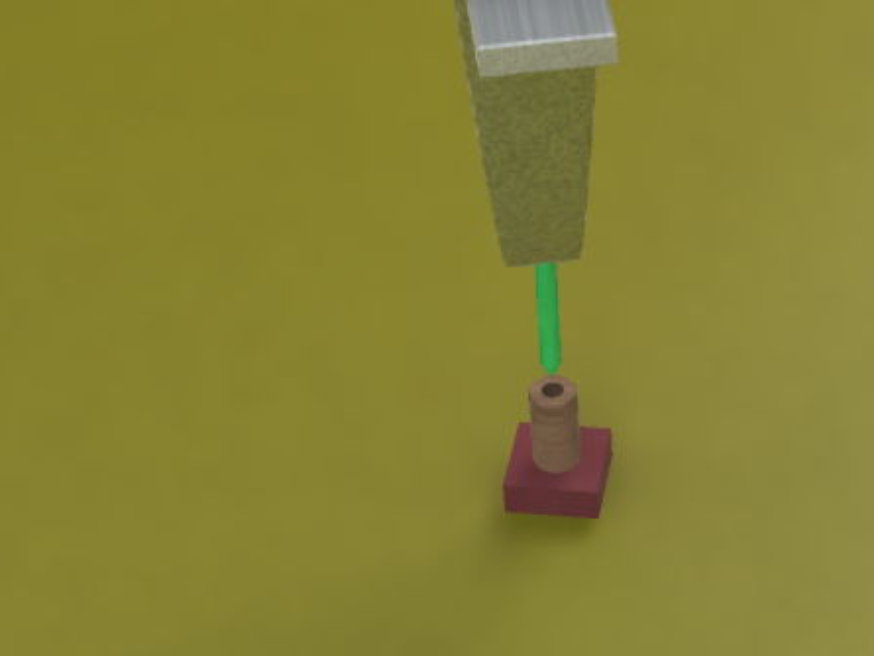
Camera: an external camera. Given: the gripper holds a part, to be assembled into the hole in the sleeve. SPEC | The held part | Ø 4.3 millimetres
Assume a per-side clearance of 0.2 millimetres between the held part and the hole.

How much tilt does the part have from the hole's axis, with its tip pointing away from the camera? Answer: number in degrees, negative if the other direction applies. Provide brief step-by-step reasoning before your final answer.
If it were straight, the part would be seen about 50° from end-on
It's seen about 64° from end-on
Its tail end leans 64 - 50 = 14° away from the camera, so its tip points towards the camera
Final answer: -14
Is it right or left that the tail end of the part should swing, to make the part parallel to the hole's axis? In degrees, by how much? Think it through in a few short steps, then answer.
Tip at (551, 373)
20 mm back along its center line: (546, 282)
If it were straight, that would be at (545, 295)
The difference has a component of 2.0 px right
At about 5.04 px/mm, that's 2.0 / 5.04 = 0.4 mm
Its tail end leans asin(0.4 / 20) = 1° that way, so its tip points left
Final answer: Left, 1°
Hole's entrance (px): (552, 390)
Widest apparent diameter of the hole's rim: 23 px
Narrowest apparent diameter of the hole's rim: 15 px
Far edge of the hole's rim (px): (552, 382)
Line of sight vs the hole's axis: 49°
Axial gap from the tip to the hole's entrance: 4.2 mm
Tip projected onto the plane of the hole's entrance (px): (552, 389)
